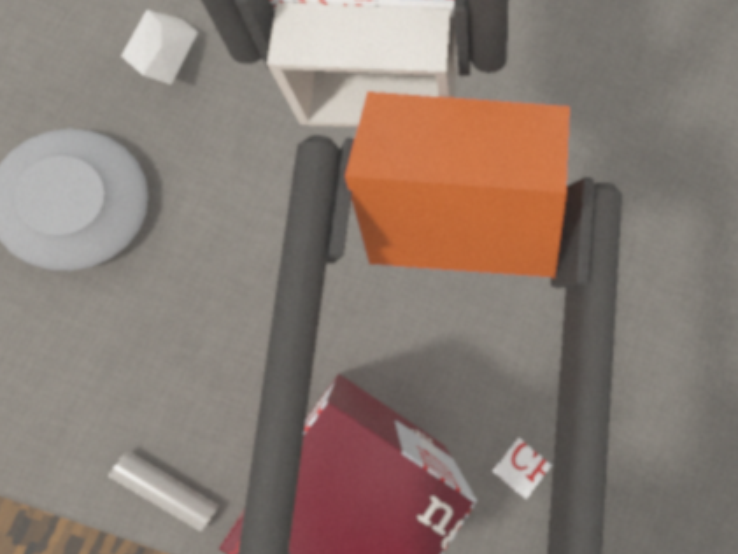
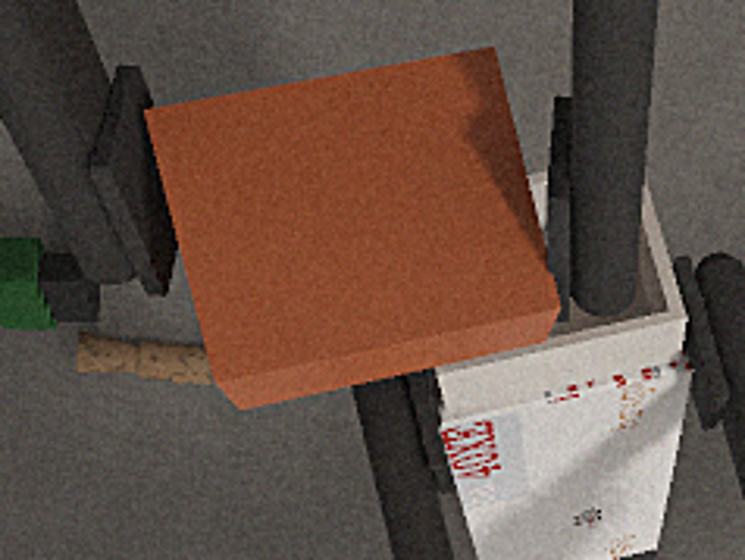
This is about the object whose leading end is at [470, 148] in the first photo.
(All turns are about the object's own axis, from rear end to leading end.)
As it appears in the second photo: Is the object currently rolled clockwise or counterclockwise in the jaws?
Counterclockwise
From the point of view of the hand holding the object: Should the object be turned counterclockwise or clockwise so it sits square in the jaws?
Clockwise
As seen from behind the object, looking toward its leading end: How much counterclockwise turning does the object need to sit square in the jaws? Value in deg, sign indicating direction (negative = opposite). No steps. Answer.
-17.6
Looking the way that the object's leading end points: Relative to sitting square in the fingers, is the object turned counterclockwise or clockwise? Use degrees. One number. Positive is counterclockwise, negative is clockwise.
17.6
